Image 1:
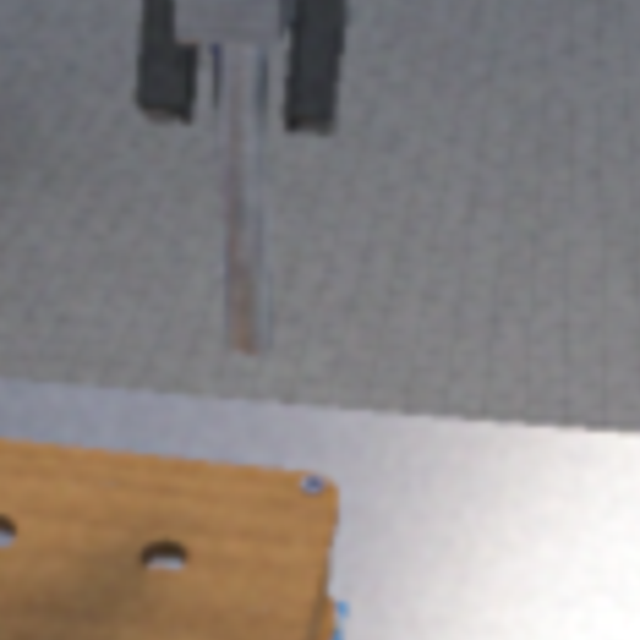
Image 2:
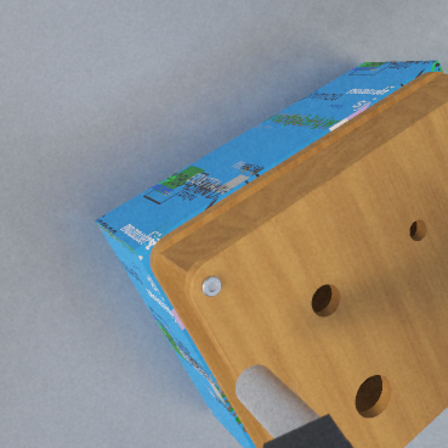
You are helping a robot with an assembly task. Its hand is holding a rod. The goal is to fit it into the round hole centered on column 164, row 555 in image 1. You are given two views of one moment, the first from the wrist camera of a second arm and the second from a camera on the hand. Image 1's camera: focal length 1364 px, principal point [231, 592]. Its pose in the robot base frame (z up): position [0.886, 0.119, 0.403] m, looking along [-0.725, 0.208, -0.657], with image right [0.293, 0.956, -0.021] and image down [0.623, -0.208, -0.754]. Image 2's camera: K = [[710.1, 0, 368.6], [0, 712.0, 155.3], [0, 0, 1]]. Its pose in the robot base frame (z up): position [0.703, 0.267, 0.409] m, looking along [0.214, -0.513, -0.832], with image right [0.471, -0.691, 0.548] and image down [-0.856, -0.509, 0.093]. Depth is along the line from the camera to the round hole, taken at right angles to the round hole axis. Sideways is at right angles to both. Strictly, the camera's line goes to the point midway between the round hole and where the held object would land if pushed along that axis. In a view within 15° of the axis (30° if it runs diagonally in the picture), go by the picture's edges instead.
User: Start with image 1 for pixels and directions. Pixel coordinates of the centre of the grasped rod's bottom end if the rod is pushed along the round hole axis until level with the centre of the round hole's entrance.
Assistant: [251, 459]
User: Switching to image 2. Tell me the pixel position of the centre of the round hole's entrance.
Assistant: [326, 300]
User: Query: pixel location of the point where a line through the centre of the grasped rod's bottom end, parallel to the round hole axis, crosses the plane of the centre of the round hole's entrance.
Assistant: [210, 345]
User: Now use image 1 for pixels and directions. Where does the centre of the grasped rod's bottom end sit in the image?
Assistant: [250, 345]
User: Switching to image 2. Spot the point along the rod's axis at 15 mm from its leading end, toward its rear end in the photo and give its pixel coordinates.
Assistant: [284, 414]
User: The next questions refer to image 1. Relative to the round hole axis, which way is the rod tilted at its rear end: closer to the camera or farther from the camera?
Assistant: farther
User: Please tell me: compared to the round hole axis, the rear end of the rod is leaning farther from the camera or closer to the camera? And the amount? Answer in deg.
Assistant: farther, 2.2°
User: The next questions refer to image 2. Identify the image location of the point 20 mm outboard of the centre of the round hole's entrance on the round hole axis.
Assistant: [367, 322]
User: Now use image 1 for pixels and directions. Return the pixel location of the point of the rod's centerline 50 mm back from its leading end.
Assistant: [239, 60]
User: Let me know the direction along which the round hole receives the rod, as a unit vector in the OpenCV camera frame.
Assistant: [0.02, 0.75, 0.66]
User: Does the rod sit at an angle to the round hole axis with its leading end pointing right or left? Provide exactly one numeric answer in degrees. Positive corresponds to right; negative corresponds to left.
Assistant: 1.1
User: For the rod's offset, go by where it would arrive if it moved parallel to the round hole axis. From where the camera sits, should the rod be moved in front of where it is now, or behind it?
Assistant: in front
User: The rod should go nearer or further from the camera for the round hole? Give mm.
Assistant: Nearer, 27.8 mm.
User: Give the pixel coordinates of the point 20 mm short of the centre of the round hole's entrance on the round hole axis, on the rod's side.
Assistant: [157, 462]
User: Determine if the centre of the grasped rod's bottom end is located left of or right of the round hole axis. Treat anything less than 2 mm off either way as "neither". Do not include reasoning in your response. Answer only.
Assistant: right
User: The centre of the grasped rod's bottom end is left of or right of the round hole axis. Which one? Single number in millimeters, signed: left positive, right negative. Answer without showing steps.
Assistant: -16.8
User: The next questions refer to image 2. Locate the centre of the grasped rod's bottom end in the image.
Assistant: [253, 383]
